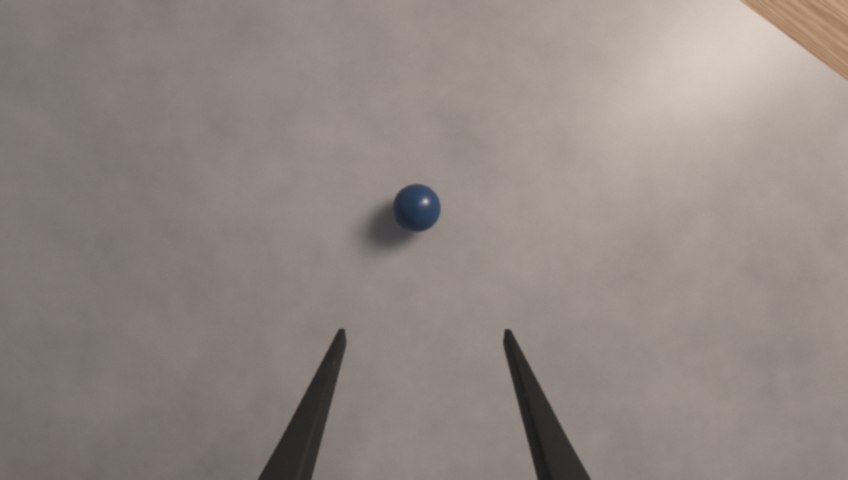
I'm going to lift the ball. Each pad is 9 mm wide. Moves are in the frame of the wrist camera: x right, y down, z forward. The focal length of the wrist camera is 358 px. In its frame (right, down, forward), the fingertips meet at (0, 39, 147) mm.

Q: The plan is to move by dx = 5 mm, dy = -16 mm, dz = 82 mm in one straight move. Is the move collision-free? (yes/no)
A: yes
